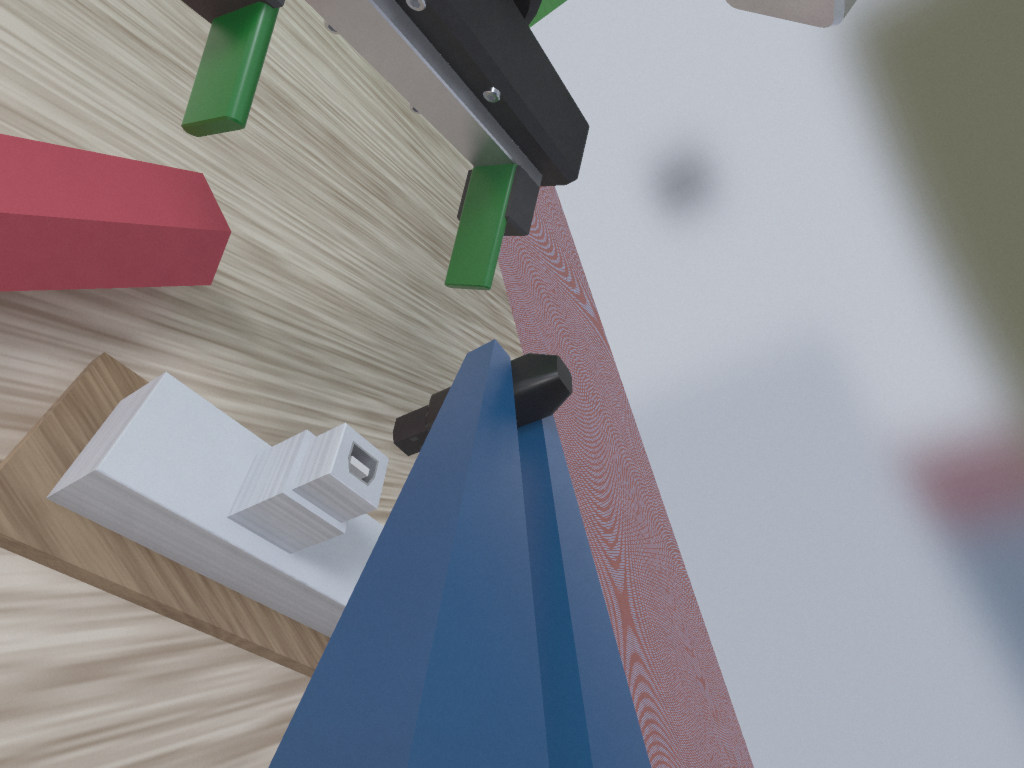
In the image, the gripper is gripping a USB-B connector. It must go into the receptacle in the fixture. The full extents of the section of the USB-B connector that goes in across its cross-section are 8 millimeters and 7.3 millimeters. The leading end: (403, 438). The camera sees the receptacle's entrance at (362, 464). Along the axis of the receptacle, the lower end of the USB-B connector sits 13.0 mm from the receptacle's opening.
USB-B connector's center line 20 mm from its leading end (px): (469, 412)
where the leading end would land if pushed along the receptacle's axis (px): (364, 456)
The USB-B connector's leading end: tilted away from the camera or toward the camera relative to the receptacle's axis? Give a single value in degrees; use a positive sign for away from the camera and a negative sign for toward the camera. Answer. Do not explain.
1.0
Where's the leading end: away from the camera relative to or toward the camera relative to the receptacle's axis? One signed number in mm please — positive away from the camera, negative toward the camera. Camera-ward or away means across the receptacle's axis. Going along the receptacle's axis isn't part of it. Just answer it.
2
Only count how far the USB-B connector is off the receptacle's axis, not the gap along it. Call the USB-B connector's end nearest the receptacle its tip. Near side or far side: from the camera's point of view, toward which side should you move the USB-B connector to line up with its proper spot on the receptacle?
Near side
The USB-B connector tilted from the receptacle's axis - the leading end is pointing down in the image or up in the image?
up
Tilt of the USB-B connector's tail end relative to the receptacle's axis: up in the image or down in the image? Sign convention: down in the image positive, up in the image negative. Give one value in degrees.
1.8
